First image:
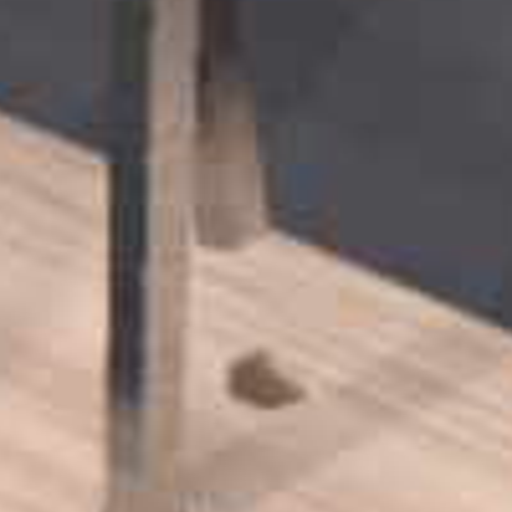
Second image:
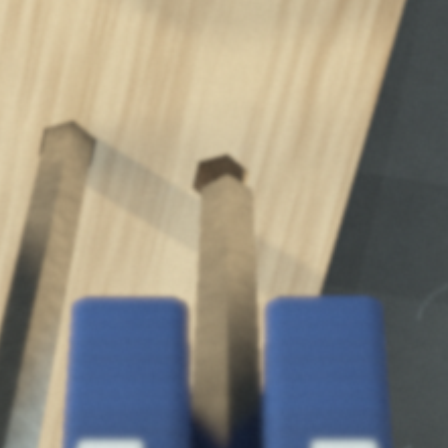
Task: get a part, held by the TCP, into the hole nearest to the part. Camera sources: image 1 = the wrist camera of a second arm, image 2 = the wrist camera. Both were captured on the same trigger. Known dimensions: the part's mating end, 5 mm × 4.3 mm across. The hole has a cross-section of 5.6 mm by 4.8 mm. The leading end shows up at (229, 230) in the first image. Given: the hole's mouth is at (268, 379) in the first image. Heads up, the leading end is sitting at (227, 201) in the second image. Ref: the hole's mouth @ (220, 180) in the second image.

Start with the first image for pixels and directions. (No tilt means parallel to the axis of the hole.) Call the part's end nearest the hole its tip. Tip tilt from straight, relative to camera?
3° toward the camera.
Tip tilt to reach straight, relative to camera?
3° away from the camera.
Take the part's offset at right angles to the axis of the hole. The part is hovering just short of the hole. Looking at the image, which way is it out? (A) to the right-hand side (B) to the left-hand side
B
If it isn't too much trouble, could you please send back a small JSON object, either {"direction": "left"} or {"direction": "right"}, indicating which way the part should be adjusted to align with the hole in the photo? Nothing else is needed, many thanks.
{"direction": "right"}
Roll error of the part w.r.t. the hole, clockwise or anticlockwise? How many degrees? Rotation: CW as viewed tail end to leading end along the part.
Anticlockwise, 13°
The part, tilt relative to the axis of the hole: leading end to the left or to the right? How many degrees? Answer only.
Right, 9°
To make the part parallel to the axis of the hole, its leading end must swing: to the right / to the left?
Left
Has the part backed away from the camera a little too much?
Yes
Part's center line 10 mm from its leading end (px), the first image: (208, 94)
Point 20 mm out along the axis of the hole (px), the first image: (281, 126)
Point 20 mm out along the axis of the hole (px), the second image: (217, 287)
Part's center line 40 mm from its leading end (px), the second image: (227, 383)
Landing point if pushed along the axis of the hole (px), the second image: (228, 149)
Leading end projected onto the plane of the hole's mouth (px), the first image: (224, 359)
